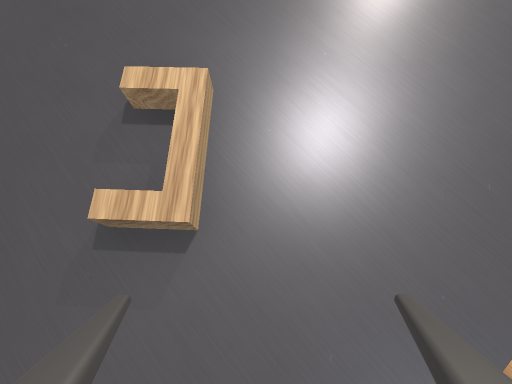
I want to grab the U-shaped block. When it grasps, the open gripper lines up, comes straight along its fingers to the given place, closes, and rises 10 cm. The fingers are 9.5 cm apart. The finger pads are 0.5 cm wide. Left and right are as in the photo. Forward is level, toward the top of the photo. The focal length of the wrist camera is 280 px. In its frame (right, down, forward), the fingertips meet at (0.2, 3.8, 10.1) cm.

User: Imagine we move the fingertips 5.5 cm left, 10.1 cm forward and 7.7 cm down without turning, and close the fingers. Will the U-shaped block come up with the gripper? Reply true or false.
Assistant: true

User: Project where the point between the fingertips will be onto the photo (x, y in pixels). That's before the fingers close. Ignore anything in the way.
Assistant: (185, 148)

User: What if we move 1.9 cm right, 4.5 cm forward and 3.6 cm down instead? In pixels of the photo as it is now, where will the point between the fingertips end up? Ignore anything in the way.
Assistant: (297, 204)

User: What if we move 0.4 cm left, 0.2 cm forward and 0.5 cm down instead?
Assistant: (251, 293)

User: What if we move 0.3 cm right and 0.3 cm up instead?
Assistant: (269, 298)
